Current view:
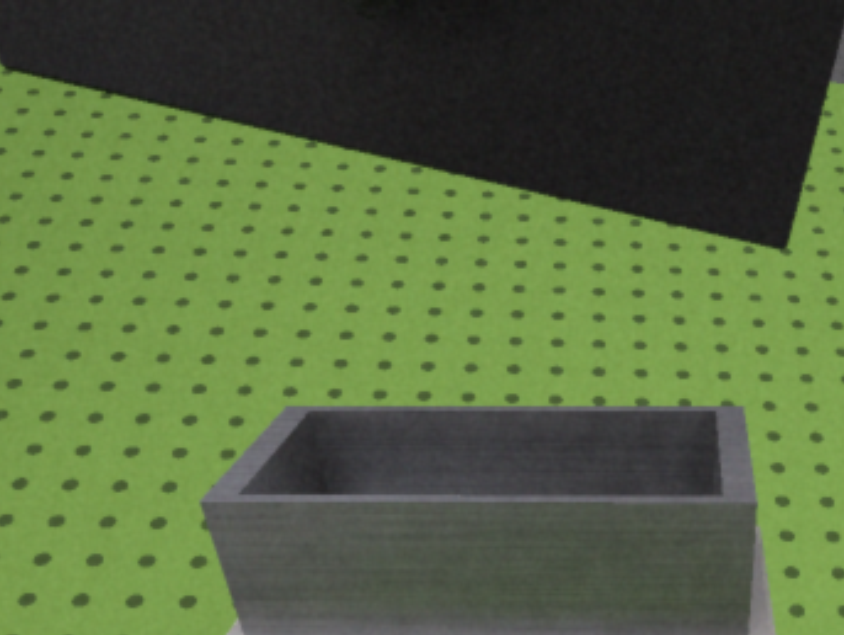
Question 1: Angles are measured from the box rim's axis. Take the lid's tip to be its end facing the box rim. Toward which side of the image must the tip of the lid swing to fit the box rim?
Right

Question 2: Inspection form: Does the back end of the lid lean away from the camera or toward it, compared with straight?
The back end leans 3° toward the camera.

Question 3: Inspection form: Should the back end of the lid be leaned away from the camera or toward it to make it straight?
The back end should be leaned 3° away from the camera.

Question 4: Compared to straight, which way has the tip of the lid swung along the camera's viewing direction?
Away from the camera
